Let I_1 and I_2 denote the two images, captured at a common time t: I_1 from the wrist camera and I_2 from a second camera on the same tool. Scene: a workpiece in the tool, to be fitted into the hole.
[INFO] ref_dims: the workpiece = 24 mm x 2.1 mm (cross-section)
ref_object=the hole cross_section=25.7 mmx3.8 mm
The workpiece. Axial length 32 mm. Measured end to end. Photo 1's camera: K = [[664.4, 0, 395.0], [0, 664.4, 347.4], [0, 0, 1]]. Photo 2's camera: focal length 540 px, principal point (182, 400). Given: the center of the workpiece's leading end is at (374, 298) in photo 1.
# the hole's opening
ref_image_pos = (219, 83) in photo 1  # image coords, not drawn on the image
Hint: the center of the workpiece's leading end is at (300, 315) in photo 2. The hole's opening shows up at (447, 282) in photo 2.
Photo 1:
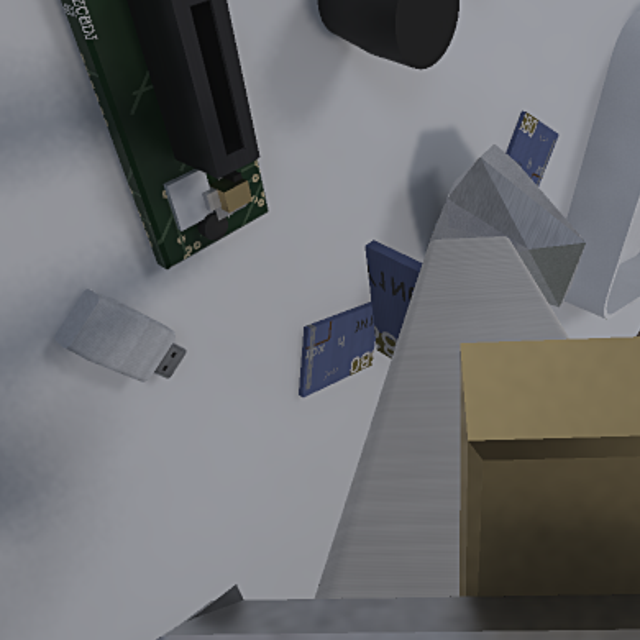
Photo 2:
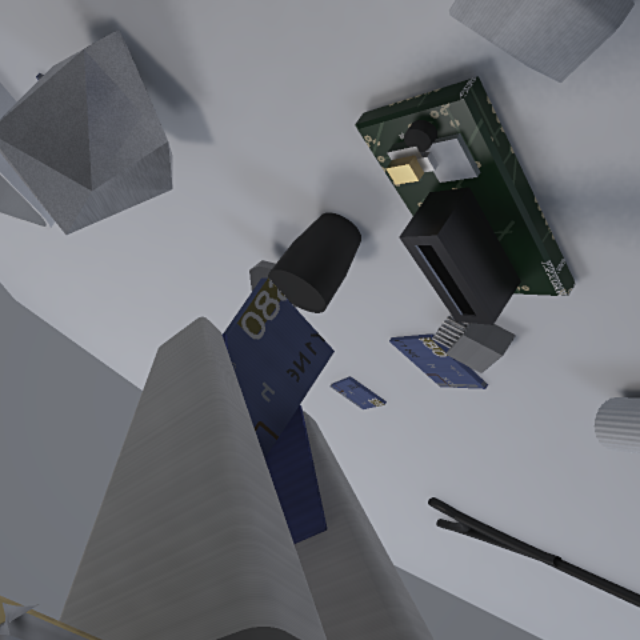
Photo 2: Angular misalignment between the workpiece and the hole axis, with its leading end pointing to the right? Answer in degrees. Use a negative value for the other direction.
-1.0
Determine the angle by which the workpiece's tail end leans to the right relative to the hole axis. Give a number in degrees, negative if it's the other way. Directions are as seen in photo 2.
1.0
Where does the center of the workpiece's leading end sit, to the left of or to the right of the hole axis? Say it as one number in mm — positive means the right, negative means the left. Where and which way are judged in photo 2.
-23
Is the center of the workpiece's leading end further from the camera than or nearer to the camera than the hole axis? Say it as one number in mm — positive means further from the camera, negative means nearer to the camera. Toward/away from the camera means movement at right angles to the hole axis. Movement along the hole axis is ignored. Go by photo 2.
-21
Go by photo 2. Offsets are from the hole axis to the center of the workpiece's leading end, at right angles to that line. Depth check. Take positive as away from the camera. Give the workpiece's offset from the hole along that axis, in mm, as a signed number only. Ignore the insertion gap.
-21
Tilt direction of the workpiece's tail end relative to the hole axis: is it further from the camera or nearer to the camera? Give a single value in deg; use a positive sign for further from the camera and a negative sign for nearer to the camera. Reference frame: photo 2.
-1.3
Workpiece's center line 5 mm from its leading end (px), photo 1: (395, 309)
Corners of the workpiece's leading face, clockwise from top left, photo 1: (364, 245), (372, 239), (383, 344), (376, 349)
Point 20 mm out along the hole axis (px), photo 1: (297, 109)
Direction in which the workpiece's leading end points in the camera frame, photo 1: [-0.74, -0.43, 0.53]
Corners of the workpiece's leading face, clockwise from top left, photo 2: (261, 277), (268, 277), (335, 350), (328, 349)
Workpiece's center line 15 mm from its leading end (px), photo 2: (260, 374)
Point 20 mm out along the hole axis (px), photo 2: (403, 348)
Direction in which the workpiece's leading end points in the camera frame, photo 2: [0.56, -0.82, 0.13]
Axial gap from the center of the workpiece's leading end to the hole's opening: 34 mm
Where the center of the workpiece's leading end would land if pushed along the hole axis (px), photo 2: (389, 187)
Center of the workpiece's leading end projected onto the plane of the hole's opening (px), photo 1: (251, 236)
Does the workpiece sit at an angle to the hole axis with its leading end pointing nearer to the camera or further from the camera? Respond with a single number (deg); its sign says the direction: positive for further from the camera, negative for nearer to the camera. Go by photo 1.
1.2
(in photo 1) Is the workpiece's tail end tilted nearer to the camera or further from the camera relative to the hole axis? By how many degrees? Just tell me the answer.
Nearer, 1.2°
